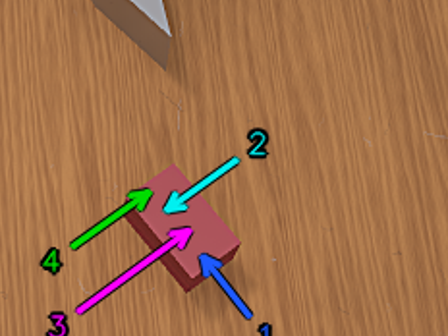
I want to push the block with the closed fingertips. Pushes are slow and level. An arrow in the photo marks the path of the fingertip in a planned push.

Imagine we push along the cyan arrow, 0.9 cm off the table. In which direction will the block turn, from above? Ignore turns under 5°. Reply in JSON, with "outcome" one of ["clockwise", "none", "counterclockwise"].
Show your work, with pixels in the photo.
The push goes from (236, 160) to (167, 209).
In the photo, it goes mostly left.
The center of mass is at (180, 229).
The push's line passes above the center of mass.
Pushing left, above the center of mass, turns it counterclockwise.
Answer: {"outcome": "counterclockwise"}
